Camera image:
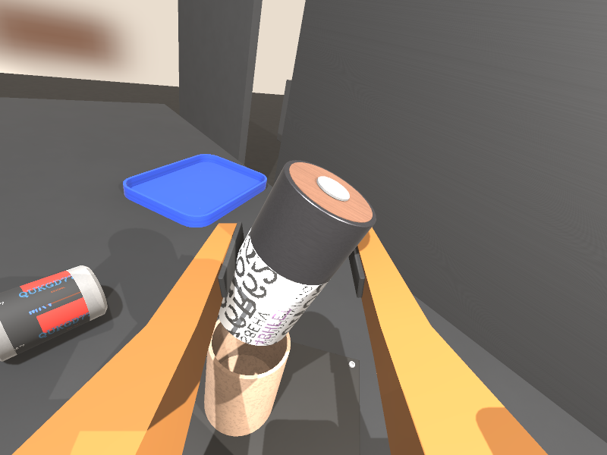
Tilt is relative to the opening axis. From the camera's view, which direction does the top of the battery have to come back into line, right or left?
Left
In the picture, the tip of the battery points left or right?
left
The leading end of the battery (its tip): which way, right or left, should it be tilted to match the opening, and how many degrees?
Right, 16°
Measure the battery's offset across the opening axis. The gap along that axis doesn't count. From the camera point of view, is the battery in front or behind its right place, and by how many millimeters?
In front, 1.6 mm
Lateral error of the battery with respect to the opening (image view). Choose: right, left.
Left
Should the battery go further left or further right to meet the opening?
right
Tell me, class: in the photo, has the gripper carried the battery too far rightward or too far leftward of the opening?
It has carried it too far leftward.
